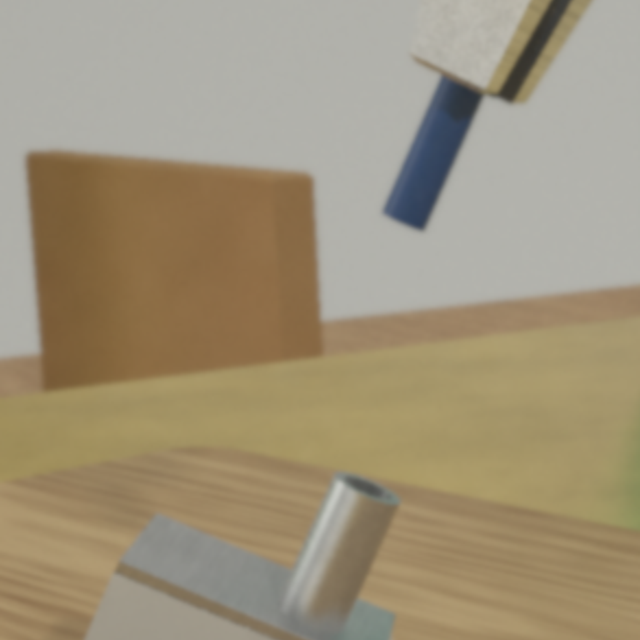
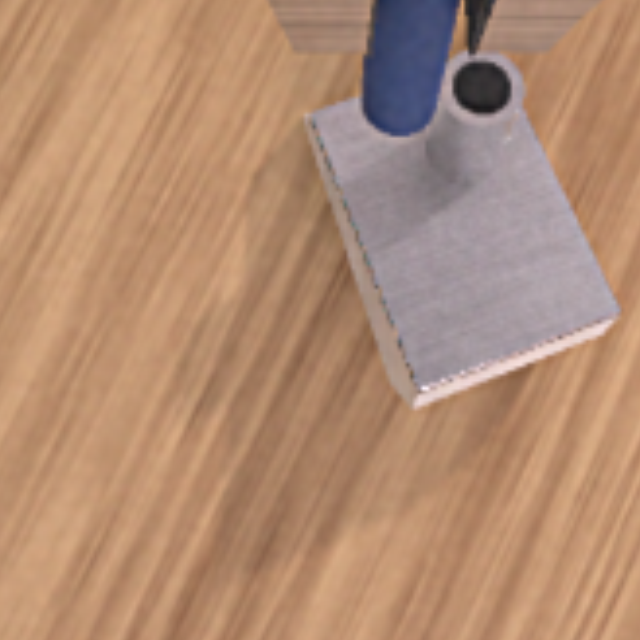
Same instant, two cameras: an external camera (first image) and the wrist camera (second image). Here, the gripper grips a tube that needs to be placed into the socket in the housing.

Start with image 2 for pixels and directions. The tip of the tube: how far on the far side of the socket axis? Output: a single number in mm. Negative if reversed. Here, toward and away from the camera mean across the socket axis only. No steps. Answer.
-24

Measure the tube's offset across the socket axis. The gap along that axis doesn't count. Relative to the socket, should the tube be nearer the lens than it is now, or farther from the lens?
Farther

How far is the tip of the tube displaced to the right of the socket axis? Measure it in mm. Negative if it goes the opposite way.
-10

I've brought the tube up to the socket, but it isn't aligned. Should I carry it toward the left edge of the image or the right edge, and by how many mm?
The right edge, 10 mm
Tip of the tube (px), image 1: (403, 221)
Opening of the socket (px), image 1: (367, 487)
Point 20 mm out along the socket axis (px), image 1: (411, 389)
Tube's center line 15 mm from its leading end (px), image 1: (435, 149)
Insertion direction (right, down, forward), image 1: [-0.42, 0.90, 0.15]
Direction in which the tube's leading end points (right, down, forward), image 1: [-0.42, 0.90, 0.15]
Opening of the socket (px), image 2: (481, 87)
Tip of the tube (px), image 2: (398, 100)
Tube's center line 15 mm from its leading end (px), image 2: (407, 44)
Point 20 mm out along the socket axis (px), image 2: (498, 30)
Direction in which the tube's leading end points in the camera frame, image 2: [-0.01, 0.47, 0.88]
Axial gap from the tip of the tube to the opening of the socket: 45 mm
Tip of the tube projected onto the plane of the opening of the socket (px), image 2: (380, 219)
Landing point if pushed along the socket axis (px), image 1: (310, 433)
